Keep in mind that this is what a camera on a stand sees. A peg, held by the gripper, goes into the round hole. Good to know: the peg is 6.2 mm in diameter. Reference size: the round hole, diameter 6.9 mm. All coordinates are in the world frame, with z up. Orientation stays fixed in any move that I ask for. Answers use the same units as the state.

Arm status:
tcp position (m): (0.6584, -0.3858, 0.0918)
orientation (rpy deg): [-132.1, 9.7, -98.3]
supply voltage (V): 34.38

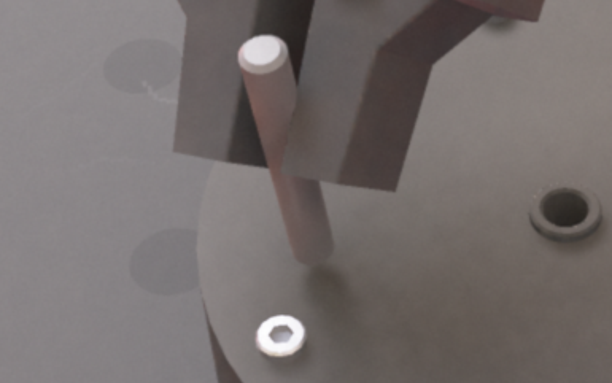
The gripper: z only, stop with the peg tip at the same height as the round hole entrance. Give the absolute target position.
(0.6584, -0.3858, 0.0914)

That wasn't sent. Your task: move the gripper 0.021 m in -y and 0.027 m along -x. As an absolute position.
(0.6314, -0.4068, 0.0918)

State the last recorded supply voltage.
34.38 V
